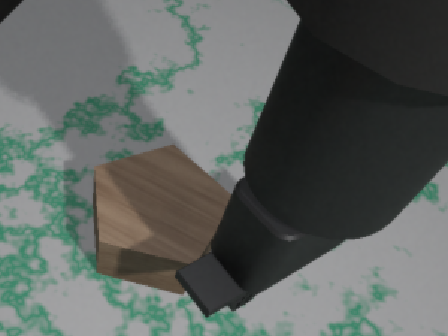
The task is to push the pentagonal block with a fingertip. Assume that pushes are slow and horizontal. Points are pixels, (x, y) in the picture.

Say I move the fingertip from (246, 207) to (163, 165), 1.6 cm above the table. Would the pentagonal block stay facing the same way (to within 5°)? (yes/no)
no
